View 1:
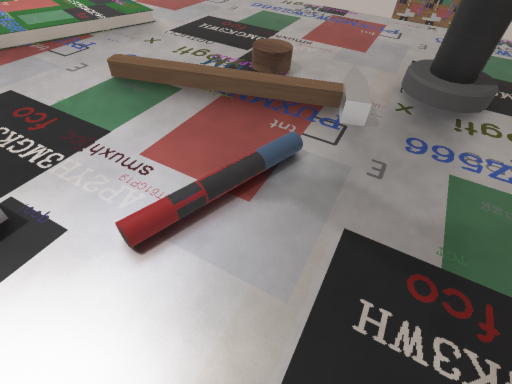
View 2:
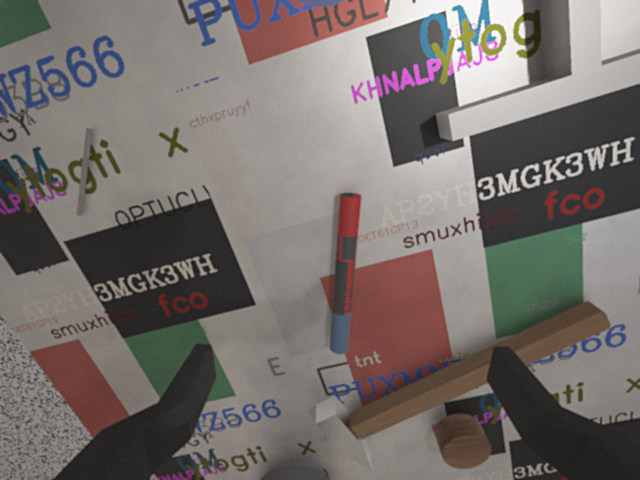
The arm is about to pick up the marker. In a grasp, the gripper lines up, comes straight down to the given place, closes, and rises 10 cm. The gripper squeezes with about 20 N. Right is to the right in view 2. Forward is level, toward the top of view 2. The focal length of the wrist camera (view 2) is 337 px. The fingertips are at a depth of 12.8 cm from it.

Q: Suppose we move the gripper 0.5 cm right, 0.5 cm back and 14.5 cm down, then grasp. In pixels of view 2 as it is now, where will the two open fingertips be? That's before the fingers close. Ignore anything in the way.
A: (278, 237) and (411, 237)

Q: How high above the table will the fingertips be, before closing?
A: 0.7 cm

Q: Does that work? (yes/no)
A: yes

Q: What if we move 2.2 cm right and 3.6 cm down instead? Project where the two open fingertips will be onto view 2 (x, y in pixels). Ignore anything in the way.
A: (282, 310) and (501, 311)

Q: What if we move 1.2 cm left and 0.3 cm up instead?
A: (179, 367) and (460, 370)

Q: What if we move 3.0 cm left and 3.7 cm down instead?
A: (177, 307) and (392, 308)

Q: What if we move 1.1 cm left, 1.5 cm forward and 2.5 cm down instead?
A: (202, 293) and (443, 294)

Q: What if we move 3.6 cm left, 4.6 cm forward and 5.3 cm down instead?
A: (163, 206) and (380, 206)

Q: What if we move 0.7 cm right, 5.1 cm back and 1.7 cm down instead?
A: (251, 421) and (468, 424)

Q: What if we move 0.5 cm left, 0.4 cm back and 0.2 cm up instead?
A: (200, 374) and (476, 377)
